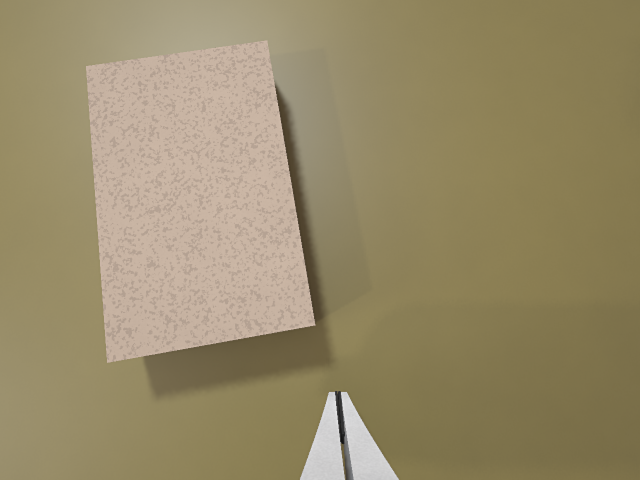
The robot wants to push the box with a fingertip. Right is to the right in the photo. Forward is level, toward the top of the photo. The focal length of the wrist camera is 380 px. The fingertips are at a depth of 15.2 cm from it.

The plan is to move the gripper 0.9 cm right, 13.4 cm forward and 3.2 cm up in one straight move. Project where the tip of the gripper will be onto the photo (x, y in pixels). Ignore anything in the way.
(363, 43)

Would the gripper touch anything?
No

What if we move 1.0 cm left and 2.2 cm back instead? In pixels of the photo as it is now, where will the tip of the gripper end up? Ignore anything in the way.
(312, 456)

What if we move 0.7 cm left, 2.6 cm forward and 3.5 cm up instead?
(322, 333)

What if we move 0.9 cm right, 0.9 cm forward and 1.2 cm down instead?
(355, 368)

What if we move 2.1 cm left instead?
(284, 396)
